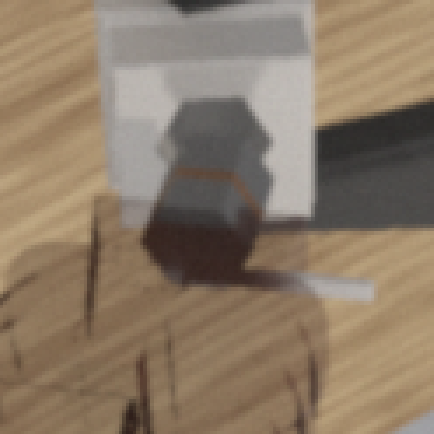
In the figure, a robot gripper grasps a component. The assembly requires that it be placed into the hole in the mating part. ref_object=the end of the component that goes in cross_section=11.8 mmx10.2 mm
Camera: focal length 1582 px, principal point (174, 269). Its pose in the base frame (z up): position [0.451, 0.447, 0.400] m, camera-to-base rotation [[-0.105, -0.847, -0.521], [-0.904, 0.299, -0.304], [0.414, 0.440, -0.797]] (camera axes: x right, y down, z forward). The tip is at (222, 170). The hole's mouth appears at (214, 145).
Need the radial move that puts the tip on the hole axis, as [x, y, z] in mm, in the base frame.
[-0.3, 0.4, -0.2]
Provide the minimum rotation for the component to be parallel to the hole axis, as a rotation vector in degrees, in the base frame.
[16, 7, -3]
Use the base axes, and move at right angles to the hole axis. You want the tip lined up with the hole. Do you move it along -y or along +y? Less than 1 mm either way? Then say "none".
none
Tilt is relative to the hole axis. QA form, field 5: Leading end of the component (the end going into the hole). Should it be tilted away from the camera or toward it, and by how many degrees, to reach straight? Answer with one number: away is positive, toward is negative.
7°
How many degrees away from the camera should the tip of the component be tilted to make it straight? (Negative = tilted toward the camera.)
7°
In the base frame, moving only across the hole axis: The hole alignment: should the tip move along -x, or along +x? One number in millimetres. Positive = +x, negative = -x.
-0.3
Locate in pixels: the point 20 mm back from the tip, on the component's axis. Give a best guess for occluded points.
(180, 290)
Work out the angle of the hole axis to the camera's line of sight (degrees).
27°
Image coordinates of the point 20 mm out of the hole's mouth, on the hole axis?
(227, 235)
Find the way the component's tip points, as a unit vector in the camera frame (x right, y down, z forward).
[0.23, -0.63, 0.74]
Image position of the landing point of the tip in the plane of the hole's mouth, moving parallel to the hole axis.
(218, 142)
